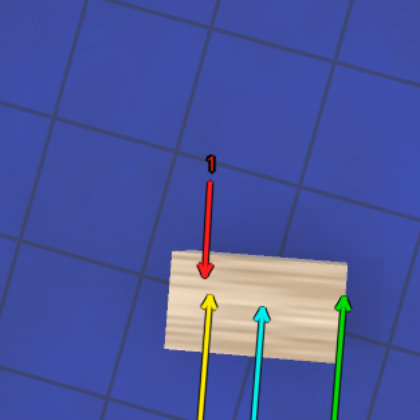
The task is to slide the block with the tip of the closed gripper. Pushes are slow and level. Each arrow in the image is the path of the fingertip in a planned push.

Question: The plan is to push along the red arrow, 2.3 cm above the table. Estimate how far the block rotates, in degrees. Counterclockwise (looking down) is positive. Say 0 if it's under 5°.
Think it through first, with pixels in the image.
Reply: The push goes from [210, 182] to [204, 275].
In the image, it goes mostly down.
The center of mass is at [260, 303].
The push's line passes left of the center of mass.
Pushing down, left of the center of mass, turns it counterclockwise.
Answer: 22
